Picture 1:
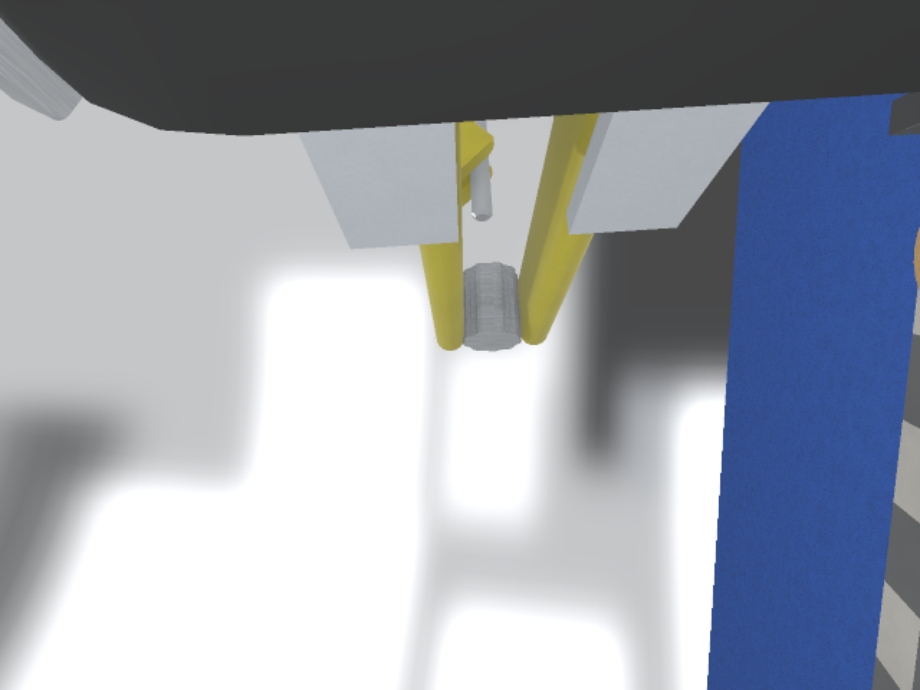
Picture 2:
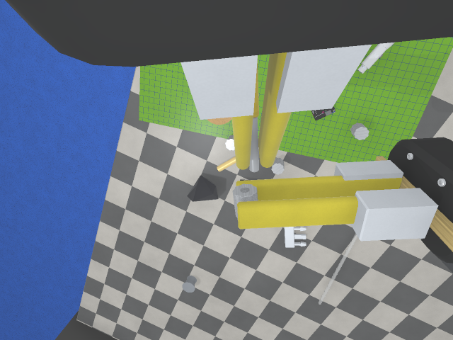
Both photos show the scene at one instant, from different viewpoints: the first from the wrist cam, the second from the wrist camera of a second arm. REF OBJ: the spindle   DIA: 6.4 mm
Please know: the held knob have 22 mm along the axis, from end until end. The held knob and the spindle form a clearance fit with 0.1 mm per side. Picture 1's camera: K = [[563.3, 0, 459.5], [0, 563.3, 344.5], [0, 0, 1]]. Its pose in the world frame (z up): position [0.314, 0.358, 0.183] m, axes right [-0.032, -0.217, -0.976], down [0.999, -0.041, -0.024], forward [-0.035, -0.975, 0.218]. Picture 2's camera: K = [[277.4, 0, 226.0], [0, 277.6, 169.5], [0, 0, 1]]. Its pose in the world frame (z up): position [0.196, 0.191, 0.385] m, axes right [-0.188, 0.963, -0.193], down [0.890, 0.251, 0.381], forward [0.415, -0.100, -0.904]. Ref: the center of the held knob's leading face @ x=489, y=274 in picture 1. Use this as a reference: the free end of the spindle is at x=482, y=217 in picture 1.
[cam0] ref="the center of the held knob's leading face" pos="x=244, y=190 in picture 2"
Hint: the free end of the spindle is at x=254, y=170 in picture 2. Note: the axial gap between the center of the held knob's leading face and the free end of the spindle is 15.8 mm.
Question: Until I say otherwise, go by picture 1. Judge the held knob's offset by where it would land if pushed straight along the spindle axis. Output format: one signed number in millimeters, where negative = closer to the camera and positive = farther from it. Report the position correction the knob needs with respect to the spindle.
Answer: -7.2
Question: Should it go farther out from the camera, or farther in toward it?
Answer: Farther in toward the camera, 7.2 mm.
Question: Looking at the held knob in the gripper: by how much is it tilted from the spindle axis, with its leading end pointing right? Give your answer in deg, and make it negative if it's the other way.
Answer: +1
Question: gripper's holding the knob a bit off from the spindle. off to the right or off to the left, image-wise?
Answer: to the right
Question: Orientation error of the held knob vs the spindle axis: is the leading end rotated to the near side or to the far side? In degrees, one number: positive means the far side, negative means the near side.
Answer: +2
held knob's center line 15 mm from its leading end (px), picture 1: x=491, y=319
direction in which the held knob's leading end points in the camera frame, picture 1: [-0.02, -0.94, 0.34]
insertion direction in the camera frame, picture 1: [-0.04, -0.95, 0.31]
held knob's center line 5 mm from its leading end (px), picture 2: x=245, y=196
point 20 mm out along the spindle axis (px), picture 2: x=255, y=195
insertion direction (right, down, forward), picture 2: [-0.09, -0.87, -0.49]
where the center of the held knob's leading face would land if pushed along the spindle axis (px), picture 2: x=243, y=170
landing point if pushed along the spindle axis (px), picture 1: x=486, y=229
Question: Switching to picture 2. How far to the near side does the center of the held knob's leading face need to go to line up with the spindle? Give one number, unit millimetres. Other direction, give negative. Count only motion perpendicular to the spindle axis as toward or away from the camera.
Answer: +1.1
